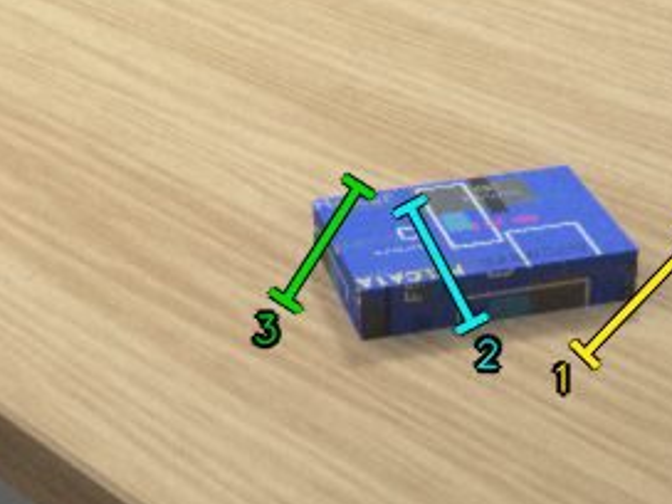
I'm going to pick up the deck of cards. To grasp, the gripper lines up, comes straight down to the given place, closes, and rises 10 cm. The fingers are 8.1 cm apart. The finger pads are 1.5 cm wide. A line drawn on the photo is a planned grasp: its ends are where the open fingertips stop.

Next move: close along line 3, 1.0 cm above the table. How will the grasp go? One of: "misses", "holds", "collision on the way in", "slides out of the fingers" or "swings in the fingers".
slides out of the fingers
